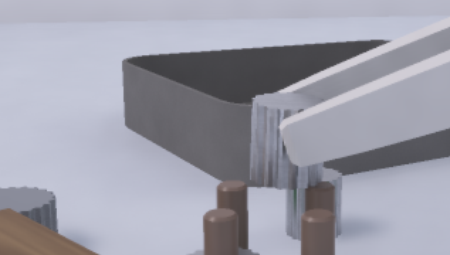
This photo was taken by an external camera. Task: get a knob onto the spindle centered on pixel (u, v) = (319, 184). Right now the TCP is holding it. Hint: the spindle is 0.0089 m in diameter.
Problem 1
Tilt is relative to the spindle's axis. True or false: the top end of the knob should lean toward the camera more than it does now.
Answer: False

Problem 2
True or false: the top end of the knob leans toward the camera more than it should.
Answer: True

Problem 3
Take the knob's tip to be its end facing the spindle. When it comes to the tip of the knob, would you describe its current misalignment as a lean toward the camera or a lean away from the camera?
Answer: Away

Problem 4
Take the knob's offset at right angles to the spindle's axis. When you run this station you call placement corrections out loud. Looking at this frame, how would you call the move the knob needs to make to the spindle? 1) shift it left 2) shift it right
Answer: 2

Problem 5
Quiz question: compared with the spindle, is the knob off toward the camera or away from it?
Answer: Away from it

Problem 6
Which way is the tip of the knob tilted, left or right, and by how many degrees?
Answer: Left, 2.1 degrees

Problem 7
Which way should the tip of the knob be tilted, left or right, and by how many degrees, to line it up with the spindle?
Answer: Right, 2.1 degrees

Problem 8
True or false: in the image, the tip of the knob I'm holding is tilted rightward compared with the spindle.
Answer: False
